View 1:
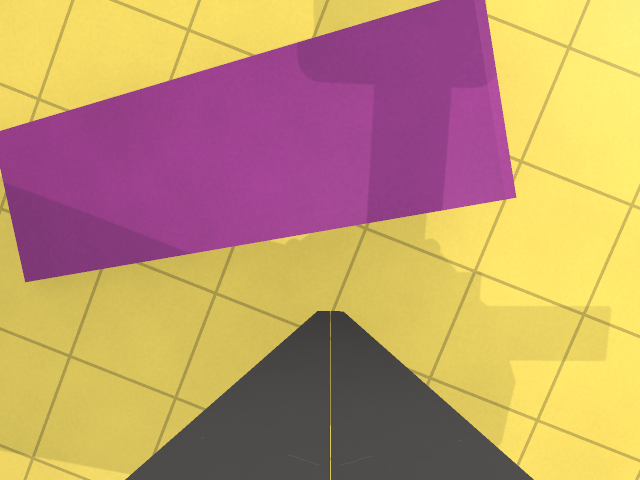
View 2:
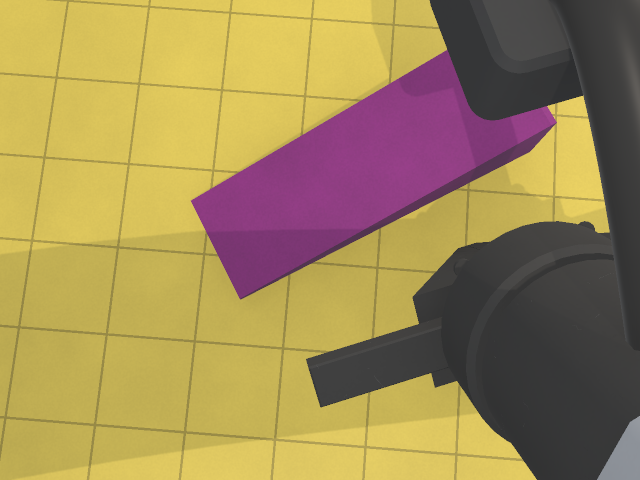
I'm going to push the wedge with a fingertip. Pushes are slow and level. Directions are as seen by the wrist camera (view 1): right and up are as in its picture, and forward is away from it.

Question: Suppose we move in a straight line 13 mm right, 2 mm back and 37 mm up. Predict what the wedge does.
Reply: It slides, and turns counterclockwise by about 15° (seen from above).

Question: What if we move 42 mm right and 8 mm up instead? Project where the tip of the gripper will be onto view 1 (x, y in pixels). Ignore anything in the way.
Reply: [496, 285]

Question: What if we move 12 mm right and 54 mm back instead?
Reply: [434, 390]
